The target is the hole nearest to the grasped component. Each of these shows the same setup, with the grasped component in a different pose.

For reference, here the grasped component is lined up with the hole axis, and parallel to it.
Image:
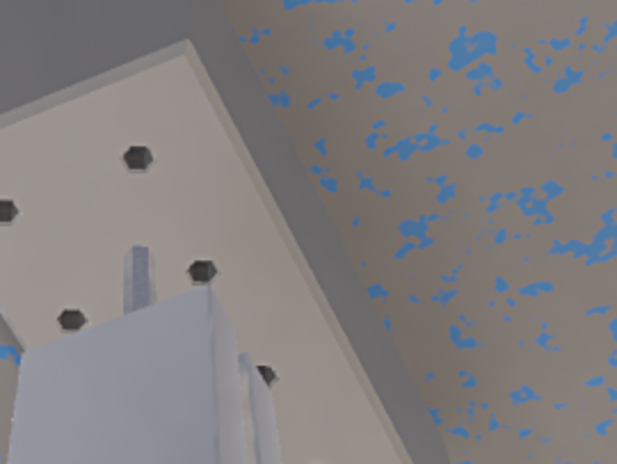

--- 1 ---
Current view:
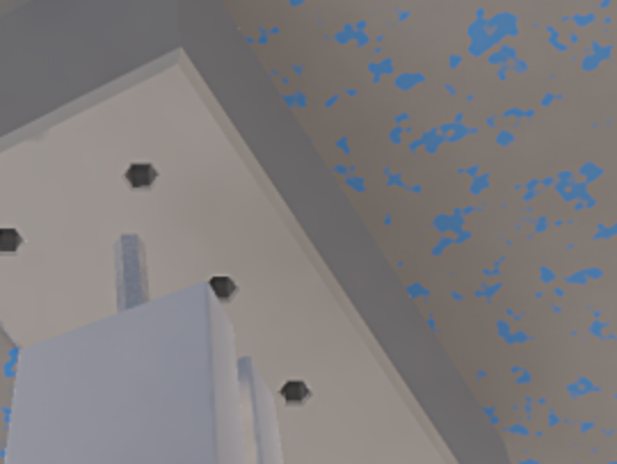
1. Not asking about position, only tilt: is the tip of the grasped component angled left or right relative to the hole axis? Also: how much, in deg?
Left, 3 deg
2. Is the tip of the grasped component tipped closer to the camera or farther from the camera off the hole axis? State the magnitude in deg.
Closer, 4 deg
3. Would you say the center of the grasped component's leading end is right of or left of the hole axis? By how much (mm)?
Left, 1 mm
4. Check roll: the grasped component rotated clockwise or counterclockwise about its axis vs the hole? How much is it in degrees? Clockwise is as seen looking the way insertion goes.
0 deg
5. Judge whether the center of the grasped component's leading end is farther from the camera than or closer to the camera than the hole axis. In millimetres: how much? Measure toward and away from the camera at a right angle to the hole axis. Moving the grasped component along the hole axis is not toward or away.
Farther, 1 mm
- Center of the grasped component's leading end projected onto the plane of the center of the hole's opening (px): [128, 183]
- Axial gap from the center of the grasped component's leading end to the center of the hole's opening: 10 mm

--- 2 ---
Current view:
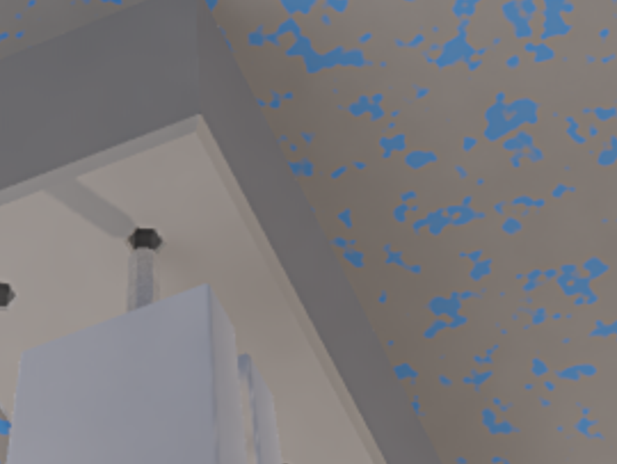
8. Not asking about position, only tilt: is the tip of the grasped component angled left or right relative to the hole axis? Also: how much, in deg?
0 deg
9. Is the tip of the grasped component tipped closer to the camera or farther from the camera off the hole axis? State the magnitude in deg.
0 deg
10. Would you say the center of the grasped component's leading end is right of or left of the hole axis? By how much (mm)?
0 mm
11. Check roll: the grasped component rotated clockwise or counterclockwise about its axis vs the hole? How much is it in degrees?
0 deg
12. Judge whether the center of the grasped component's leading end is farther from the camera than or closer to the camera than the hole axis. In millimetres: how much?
0 mm
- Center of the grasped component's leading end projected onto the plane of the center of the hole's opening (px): [144, 242]
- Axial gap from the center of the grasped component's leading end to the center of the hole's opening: 2 mm
